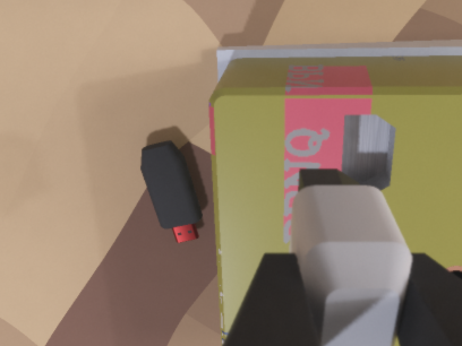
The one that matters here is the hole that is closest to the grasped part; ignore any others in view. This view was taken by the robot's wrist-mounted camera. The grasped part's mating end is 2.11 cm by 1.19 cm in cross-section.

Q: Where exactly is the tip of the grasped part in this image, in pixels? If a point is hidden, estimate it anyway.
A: (325, 215)

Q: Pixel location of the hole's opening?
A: (367, 157)

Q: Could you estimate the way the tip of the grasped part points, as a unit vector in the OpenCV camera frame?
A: [0.00, -0.54, 0.84]

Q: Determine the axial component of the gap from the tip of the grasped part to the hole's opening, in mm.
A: 34 mm

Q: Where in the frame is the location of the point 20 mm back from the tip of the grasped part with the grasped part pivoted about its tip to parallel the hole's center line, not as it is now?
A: (326, 266)

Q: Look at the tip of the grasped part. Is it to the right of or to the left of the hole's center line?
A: left

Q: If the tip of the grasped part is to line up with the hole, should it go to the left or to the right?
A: right

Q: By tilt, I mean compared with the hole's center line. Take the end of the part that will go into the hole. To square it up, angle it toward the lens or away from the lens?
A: Away from the lens

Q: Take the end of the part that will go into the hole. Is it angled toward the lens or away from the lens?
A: Toward the lens

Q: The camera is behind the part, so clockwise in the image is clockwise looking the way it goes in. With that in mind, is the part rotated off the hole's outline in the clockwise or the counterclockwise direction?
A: It's rotated off in the clockwise direction.

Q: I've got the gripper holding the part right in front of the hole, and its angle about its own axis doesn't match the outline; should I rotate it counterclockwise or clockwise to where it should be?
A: Rotate it 2° counterclockwise.

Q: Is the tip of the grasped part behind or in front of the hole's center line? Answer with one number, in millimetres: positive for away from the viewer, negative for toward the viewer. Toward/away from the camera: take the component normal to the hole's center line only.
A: -2

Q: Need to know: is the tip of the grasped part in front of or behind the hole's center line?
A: in front

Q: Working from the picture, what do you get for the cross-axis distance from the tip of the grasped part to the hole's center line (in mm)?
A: 11 mm
